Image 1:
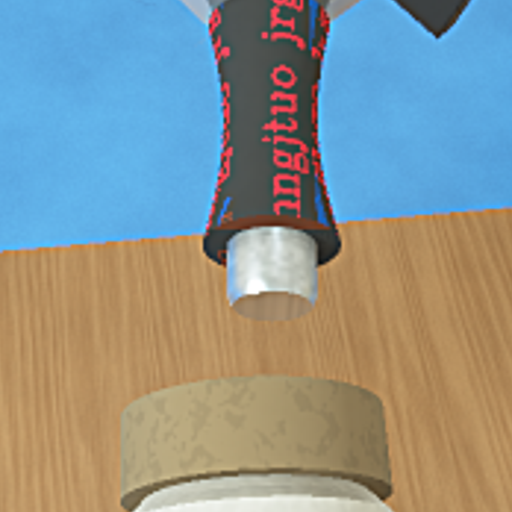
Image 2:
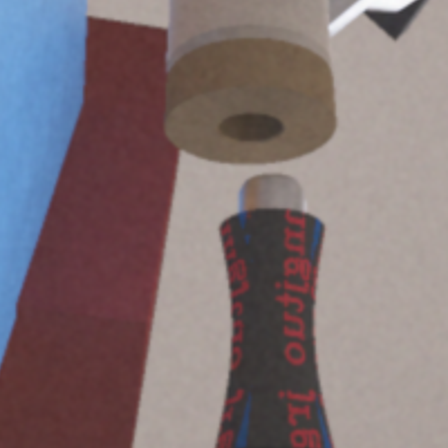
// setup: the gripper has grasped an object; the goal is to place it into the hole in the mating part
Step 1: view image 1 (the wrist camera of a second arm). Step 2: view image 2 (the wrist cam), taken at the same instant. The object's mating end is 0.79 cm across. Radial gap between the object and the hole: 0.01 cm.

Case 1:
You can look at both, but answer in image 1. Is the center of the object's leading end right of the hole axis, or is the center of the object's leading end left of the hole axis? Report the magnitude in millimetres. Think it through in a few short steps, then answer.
Leading end at (272, 306), hole at (251, 414)
Gap along the axis ≈ 8.6 mm
Pushed straight in, it lands at (279, 407)
Its miss has a component of 27.5 px right
Scale that way ≈ 12.16 px/mm
Offset = 27.5 / 12.16 = 2.3 mm
=> Right, 2.3 mm
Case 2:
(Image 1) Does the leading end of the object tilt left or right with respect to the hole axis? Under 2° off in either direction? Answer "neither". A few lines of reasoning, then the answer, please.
Leading end at (272, 306)
30 mm back along its center line: (269, 27)
If it were straight, that would be at (253, 21)
The difference has a component of 14.8 px right
At about 9.87 px/mm, that's 14.8 / 9.87 = 1.5 mm
Its rear end leans asin(1.5 / 30) = 3° that way, so its leading end points left
=> Left
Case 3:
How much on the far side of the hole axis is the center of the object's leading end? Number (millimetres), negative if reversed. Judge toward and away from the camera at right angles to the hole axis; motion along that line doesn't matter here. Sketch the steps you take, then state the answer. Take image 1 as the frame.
Image 1: leading end at (272, 306), hole at (251, 414)
Image 2: leading end at (271, 186), hole at (250, 129)
Let g be the gap along the axis, d the offset away from image 1's camera, and s the offset to the right in image 1
s ≈ 2.3 mm
In image 1 it looks 8.8 mm out along the axis: 0.97 g - 0.25 d = 8.8
In image 2 it looks 2.3 mm across the axis (right is positive): -0.96 d + 0.26 s = 2.3
Solving: g = 8.6 mm, d = -1.8 mm
=> -1.8
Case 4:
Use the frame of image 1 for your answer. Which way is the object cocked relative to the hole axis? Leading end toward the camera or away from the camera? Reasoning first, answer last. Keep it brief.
Leading end at (272, 306)
30 mm back along its center line: (269, 27)
If it were straight, that would be at (253, 21)
The difference has a component of 6.0 px away from the camera
At about 5.68 px/mm, that's 6.0 / 5.68 = 1.1 mm
Its rear end leans asin(1.1 / 30) = 2° that way, so its leading end points toward the camera
=> Toward
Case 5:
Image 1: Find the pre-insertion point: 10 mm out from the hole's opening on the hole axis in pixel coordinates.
(246, 299)
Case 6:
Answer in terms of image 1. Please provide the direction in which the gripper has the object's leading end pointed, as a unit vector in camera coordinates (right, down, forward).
[-0.02, 0.82, -0.57]
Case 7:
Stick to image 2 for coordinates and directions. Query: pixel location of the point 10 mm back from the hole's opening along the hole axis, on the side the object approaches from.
(252, 203)
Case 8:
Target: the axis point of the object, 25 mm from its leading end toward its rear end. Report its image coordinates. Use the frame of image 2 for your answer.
(273, 404)
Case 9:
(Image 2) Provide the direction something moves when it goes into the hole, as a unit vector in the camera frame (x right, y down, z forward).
[-0.01, -0.88, 0.47]
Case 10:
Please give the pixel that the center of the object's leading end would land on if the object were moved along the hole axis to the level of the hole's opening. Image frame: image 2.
(269, 122)
